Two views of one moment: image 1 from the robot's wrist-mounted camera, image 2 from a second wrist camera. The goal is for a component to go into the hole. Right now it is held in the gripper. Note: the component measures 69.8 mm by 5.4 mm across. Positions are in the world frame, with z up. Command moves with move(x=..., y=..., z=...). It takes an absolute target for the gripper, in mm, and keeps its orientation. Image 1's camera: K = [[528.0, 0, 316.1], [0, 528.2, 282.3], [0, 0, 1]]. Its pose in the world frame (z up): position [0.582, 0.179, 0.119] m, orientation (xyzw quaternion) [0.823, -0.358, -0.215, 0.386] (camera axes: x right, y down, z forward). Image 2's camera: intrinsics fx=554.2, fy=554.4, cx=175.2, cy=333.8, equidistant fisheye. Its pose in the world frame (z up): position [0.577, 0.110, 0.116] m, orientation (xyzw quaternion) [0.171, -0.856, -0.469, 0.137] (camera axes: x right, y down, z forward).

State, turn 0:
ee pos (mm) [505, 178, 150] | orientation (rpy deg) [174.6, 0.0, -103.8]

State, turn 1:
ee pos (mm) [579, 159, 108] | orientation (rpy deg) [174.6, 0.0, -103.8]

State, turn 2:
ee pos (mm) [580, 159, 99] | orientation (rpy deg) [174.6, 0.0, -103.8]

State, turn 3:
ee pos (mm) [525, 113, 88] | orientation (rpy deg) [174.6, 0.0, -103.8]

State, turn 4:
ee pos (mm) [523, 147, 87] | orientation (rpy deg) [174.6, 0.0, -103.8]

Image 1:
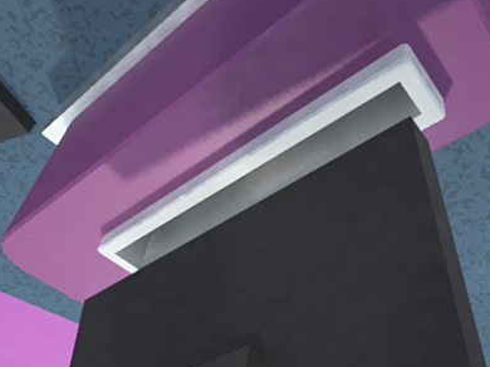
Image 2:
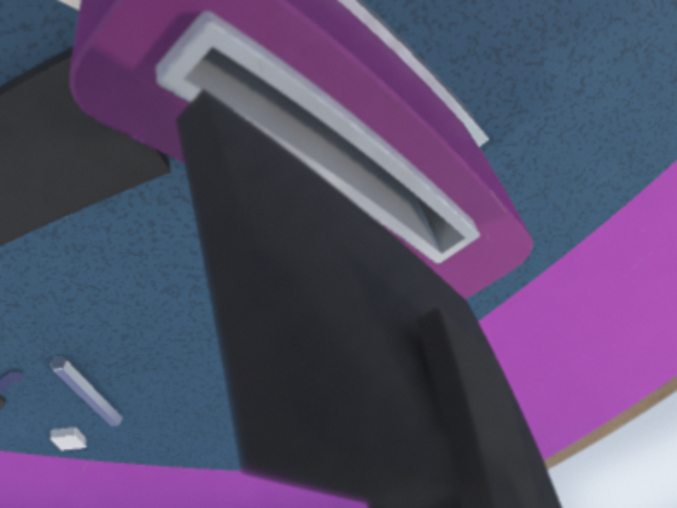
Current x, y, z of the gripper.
[523, 147, 87]
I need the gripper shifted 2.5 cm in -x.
move(x=498, y=147, z=87)
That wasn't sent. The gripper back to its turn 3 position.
move(x=525, y=113, z=88)
